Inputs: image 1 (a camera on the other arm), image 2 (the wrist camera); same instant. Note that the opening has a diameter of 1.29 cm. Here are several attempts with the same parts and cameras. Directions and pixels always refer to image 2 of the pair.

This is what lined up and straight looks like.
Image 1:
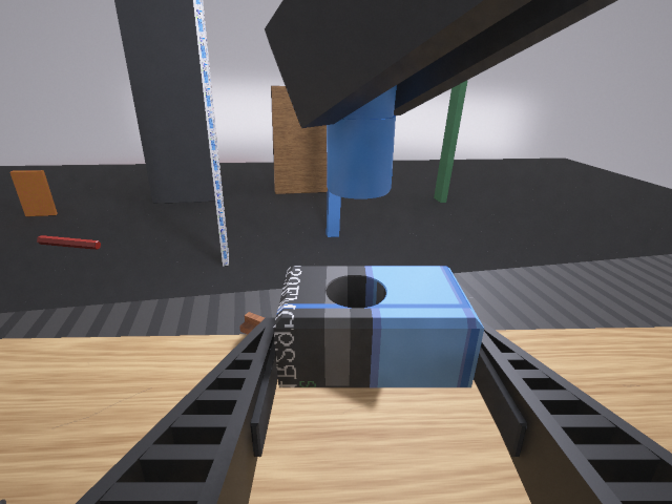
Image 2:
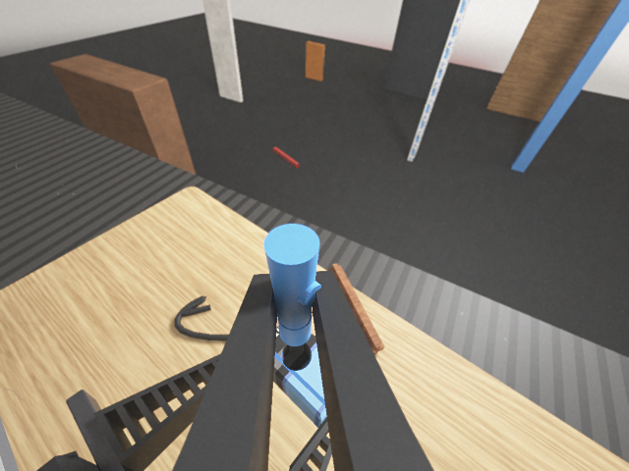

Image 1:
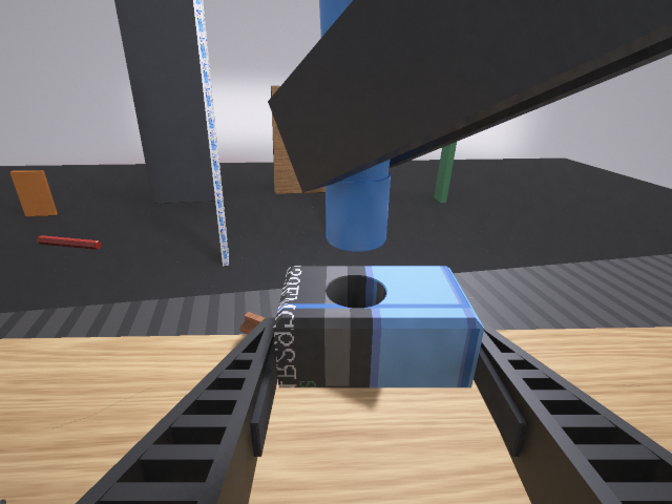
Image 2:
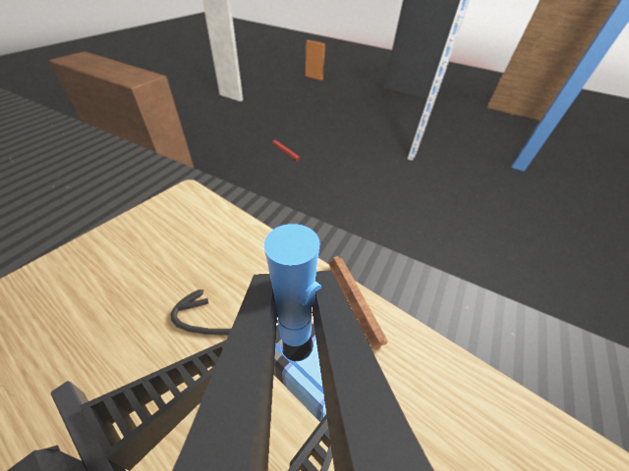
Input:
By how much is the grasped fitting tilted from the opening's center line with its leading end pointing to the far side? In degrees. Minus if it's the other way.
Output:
0

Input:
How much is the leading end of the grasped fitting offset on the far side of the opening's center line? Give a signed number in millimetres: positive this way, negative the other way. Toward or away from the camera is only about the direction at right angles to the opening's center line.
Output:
0
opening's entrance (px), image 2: [296, 345]
